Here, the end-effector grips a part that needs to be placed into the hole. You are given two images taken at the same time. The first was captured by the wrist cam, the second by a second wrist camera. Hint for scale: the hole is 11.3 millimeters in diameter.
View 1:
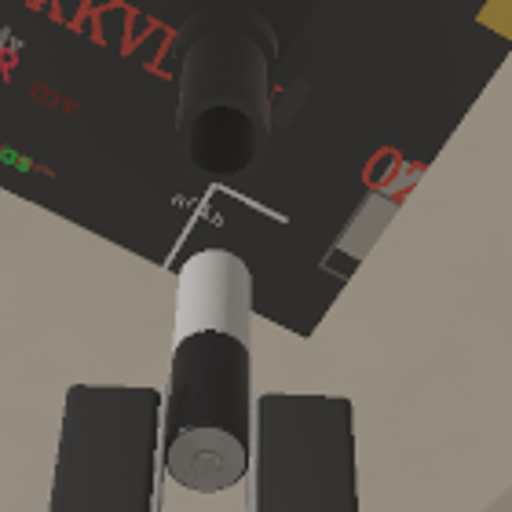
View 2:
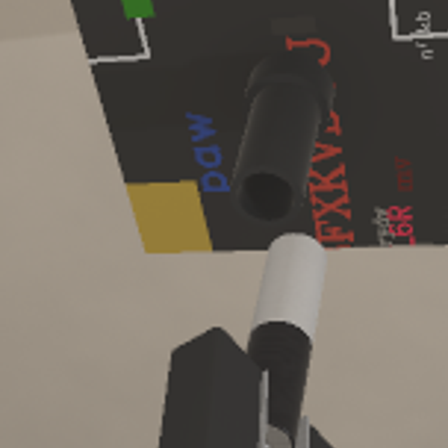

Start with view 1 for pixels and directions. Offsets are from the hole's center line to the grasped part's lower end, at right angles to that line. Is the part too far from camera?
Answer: Yes
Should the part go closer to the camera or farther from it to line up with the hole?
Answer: Closer
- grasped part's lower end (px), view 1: [214, 280]
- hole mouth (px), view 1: [221, 141]
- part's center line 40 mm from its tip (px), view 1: [207, 440]
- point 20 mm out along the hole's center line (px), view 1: [219, 198]
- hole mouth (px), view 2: [266, 197]
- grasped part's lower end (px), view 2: [297, 255]
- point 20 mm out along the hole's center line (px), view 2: [250, 264]
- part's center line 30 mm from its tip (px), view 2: [273, 378]
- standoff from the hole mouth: 24.0 mm
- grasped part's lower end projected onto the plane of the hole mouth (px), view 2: [313, 173]
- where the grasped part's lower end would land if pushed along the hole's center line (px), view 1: [218, 206]
